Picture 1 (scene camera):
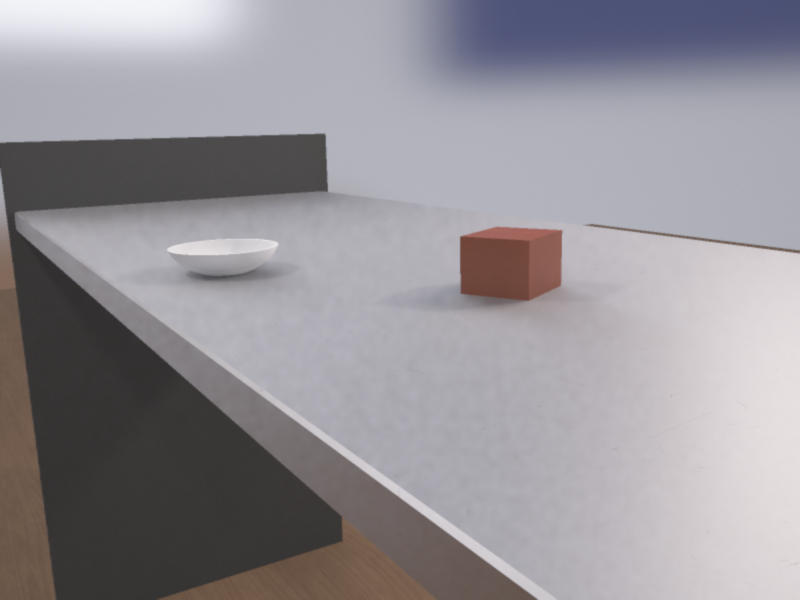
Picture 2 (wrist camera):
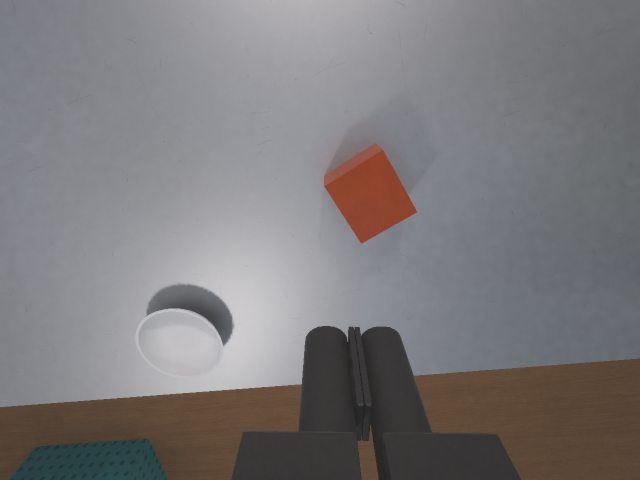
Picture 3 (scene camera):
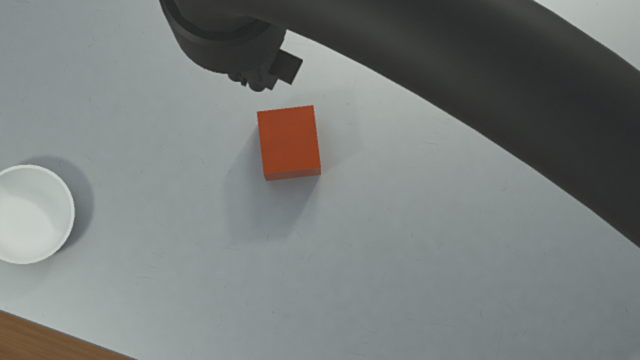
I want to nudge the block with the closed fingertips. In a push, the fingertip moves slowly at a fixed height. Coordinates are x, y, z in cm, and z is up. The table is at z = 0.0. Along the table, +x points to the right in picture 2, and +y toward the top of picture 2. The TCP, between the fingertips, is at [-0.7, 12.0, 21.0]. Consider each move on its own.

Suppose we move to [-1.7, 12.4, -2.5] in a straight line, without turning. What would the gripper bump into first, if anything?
The block

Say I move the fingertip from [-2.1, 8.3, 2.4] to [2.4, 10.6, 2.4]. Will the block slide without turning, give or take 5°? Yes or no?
No

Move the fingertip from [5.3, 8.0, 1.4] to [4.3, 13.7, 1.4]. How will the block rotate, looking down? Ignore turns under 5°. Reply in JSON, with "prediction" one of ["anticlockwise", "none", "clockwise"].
{"prediction": "anticlockwise"}
